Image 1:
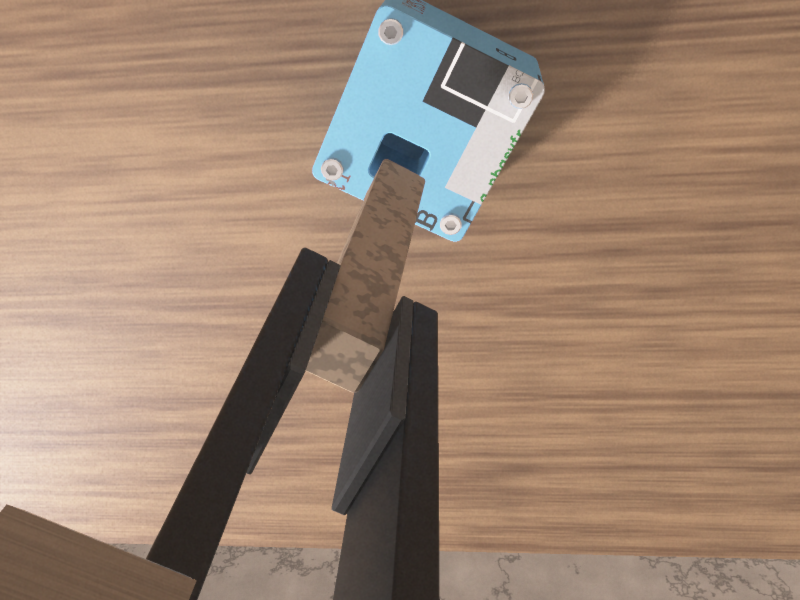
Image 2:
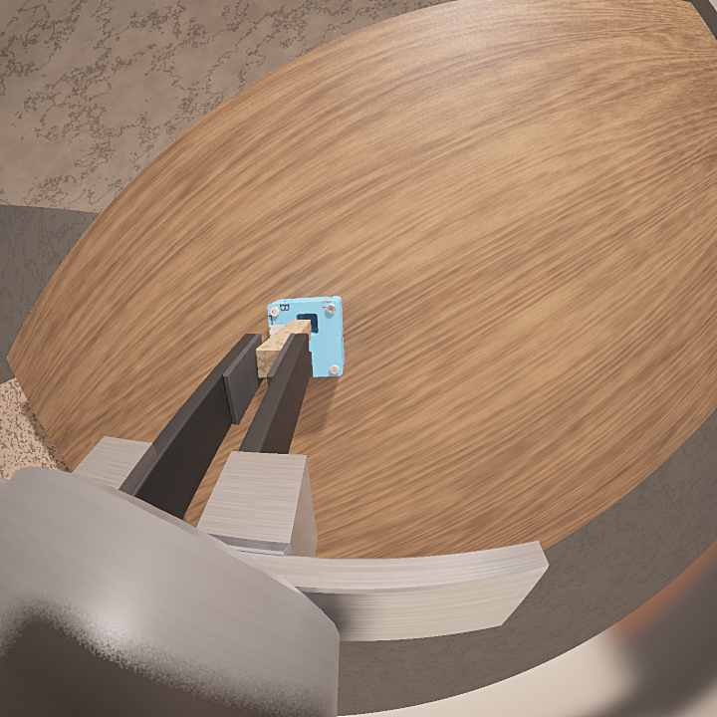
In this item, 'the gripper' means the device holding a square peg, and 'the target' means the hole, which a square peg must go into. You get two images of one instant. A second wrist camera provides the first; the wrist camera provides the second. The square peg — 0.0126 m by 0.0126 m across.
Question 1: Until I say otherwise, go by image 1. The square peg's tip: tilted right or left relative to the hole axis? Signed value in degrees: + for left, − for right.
-1

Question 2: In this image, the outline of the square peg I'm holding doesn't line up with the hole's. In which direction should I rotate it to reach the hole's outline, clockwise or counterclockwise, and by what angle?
Counterclockwise, 2°.

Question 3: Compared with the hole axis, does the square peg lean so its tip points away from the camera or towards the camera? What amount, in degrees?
Towards, 1 degree

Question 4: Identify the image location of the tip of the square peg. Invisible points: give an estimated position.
[395, 186]

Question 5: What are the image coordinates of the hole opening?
[398, 163]

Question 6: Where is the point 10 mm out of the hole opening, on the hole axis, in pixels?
[395, 175]

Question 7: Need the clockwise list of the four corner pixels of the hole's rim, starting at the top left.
[386, 130], [431, 152], [410, 194], [366, 173]

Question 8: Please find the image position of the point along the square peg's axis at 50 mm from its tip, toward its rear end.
[365, 277]

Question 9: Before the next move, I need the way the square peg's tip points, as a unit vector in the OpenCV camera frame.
[0.12, -0.51, 0.85]

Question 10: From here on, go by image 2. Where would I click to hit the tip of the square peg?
[301, 329]

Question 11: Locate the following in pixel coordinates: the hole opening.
[307, 324]

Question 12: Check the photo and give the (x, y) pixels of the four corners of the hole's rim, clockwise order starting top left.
[296, 314], [316, 313], [318, 334], [297, 335]

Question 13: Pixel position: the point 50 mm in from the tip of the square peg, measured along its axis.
[285, 347]

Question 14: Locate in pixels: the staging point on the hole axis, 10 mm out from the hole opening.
[304, 327]

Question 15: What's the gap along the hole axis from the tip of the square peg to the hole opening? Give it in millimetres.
17.5 mm

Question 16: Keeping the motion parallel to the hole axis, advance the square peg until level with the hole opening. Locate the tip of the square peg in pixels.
[305, 324]

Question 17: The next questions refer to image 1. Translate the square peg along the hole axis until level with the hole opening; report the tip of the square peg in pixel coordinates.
[402, 164]
